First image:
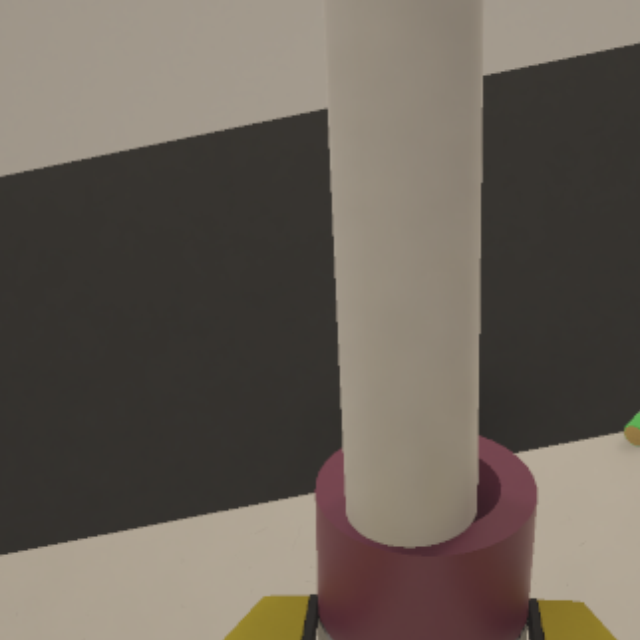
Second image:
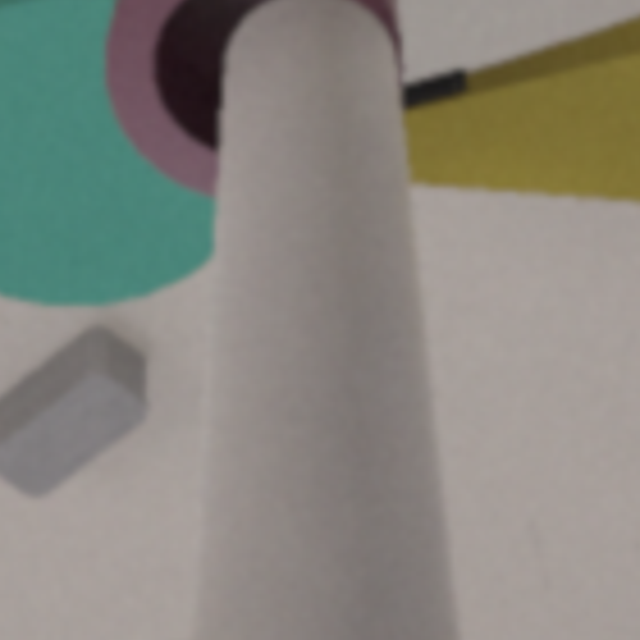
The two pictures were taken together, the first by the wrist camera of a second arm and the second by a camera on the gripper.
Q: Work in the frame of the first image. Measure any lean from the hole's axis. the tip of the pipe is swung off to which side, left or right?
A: right
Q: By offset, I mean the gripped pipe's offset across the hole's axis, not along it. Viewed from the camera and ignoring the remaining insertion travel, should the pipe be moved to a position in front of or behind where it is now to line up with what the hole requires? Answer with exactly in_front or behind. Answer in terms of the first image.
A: behind
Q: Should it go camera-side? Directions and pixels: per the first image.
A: No.
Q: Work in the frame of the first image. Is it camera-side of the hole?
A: Yes.
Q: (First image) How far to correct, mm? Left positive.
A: -2.0 mm
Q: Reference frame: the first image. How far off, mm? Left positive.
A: 2.0 mm
